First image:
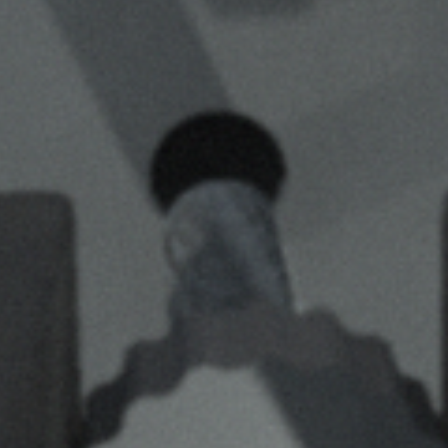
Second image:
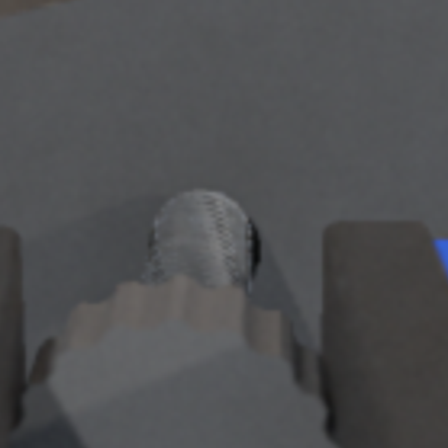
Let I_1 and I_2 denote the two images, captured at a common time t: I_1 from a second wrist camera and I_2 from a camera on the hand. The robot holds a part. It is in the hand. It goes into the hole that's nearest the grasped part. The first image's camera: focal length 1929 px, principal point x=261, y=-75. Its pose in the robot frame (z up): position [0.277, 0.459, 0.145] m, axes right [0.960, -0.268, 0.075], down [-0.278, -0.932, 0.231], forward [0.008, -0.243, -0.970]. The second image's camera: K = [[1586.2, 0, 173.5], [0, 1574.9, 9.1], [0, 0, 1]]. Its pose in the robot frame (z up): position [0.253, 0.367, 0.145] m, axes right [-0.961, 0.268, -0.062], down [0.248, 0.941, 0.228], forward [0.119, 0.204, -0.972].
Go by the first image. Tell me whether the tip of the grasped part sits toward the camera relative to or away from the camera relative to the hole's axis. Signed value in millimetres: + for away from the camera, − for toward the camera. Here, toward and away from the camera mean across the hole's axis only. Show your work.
The first image: leading end at x=222, y=234, hole at x=217, y=175
The second image: leading end at x=201, y=234, hole at x=204, y=251
Let g be the gap along the axis, d the offset away from the first image's camera, and s the offset to the right in the first image
s ≈ -0.3 mm
In the first image it looks 3.8 mm out along the axis: 0.36 g + 0.93 d = 3.8
In the second image it looks -1.3 mm out along the axis: 0.38 g - 0.9 d + 0.21 s = -1.3
Solving: g = 3.4 mm, d = 2.8 mm
Answer: 2.8

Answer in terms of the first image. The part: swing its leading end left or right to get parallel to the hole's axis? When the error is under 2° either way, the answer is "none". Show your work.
Leading end at x=222, y=234
20 mm back along its center line: x=242, y=374
If it were straight, that would be at x=242, y=374
The difference has a component of 0.0 px left
At about 18.07 px/mm, that's 0.0 / 18.07 = 0.0 mm
Its tail end leans asin(0.0 / 20) = 0° that way
Answer: none

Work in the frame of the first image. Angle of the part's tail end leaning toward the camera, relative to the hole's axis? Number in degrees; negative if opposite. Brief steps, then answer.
If it were straight, the part would be seen about 23° from end-on
It's seen about 23° from end-on
Its tail end leans 23 - 23 = 0°
Answer: 0
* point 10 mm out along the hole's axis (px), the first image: x=226, y=233
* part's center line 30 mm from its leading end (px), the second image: x=179, y=413
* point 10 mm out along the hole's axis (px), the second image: x=199, y=300
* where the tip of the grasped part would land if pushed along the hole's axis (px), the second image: x=203, y=218
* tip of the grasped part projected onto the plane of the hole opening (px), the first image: x=219, y=215
